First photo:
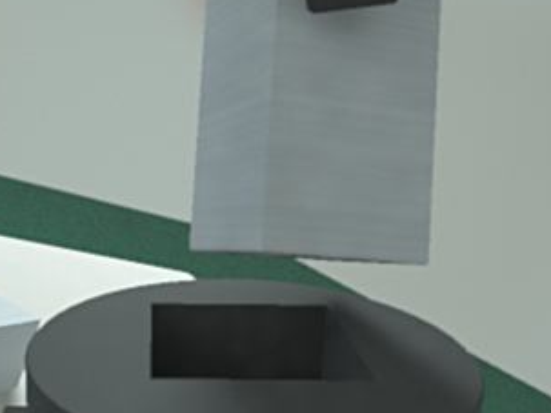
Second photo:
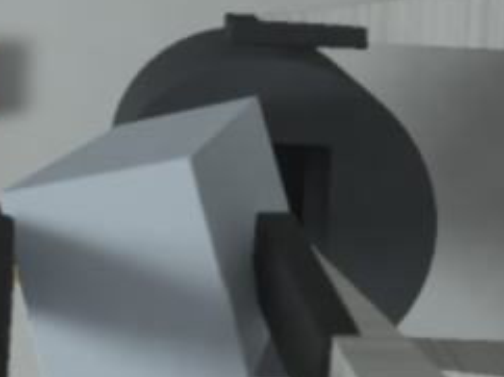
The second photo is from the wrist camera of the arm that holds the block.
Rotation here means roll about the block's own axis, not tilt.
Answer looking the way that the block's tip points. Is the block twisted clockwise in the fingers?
No
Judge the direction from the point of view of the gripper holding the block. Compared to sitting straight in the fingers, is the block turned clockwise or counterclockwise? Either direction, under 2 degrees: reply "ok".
Counterclockwise
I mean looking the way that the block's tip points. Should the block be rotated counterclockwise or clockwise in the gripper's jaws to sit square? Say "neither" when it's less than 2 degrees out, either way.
Clockwise
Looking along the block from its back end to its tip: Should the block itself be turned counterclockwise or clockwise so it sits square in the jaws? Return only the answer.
Clockwise
